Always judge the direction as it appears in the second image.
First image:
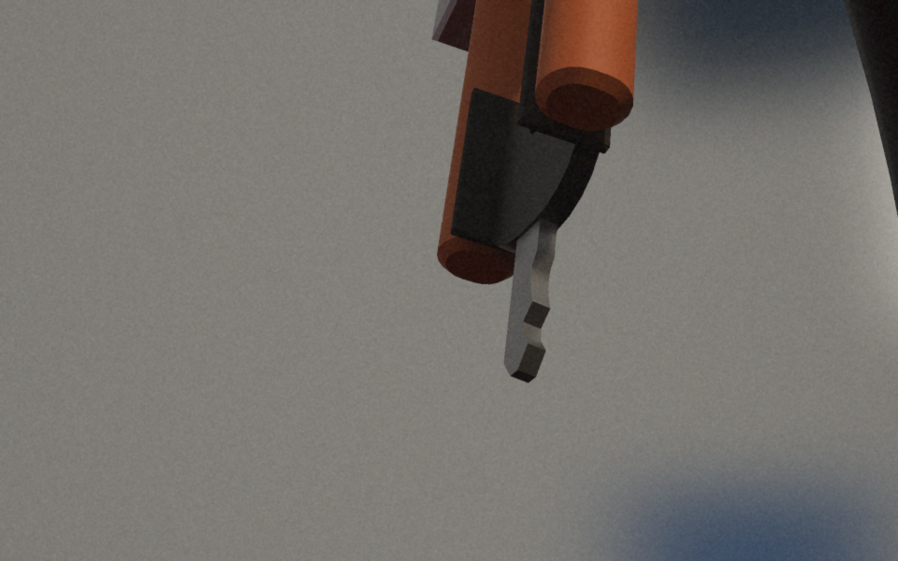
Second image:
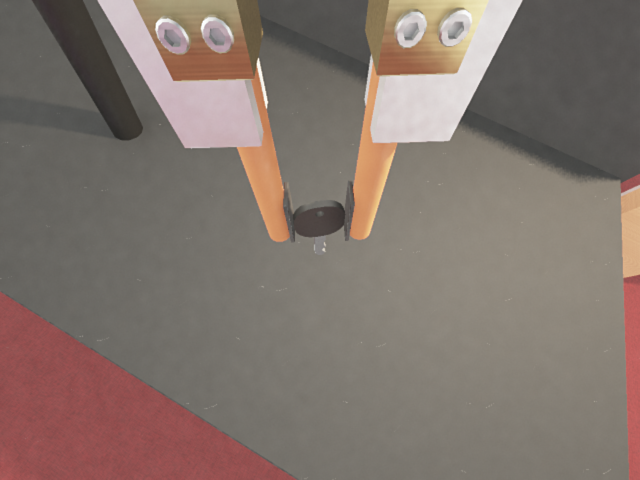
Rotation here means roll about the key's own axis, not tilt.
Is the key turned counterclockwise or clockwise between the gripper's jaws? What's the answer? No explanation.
counterclockwise

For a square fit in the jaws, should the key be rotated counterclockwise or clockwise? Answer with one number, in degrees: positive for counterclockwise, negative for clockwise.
-8.5

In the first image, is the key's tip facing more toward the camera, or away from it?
toward
